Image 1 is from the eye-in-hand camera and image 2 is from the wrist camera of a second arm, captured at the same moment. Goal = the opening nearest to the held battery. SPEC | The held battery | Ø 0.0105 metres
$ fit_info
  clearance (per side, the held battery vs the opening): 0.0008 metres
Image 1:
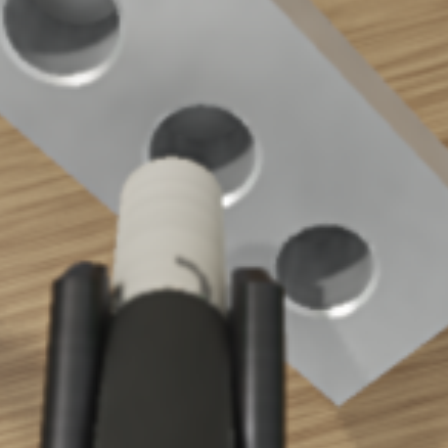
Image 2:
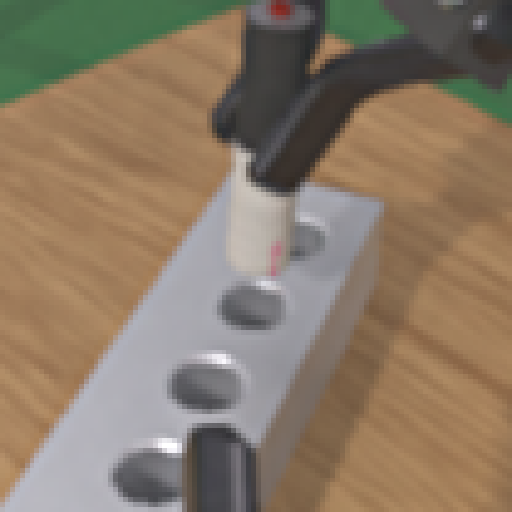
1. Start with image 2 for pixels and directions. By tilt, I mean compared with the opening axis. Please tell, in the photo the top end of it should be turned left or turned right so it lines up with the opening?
left
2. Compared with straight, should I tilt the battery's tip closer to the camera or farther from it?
Farther from the camera.
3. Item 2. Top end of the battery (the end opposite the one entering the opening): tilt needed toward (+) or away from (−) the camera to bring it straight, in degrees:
2°
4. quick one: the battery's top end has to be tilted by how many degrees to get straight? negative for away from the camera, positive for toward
+2°
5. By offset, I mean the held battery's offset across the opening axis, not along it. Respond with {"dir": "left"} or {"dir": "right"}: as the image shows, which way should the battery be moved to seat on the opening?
{"dir": "left"}
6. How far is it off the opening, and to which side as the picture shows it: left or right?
1 mm to the right
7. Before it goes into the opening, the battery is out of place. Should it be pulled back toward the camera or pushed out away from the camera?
Pushed out
